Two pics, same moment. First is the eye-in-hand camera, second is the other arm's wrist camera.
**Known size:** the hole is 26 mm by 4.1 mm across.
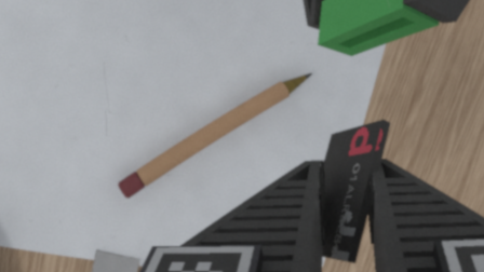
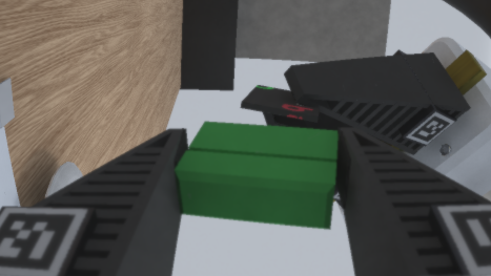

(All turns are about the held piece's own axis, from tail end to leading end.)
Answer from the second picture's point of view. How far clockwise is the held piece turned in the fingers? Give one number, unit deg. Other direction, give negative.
-31
